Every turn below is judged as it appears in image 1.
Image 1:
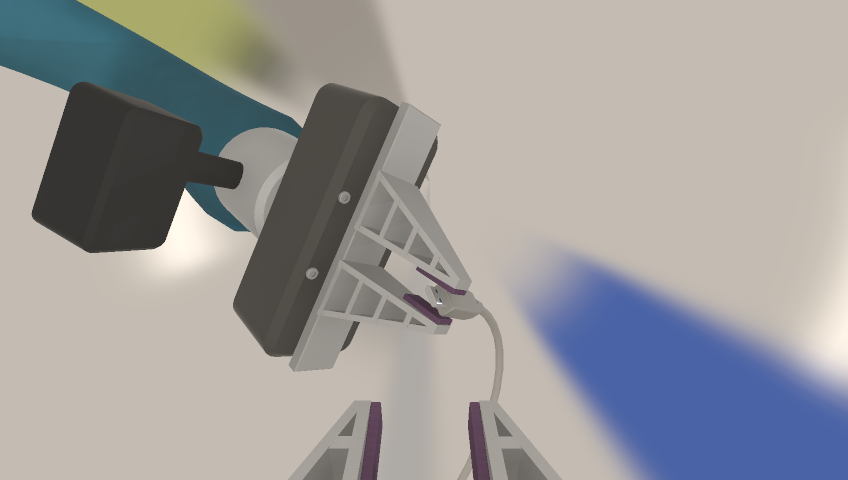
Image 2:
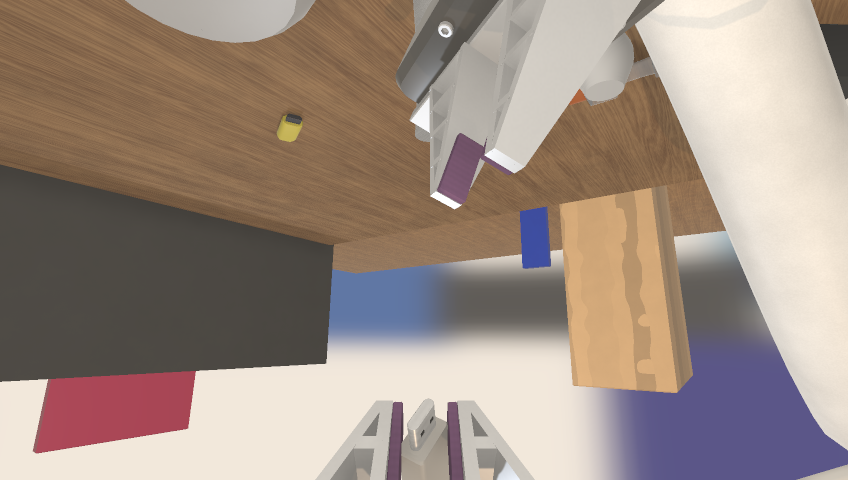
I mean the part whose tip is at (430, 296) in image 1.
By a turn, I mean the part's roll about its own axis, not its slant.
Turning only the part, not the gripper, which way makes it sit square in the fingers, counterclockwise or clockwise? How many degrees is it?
31° counterclockwise
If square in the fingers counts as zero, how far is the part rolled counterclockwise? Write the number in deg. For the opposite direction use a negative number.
-31
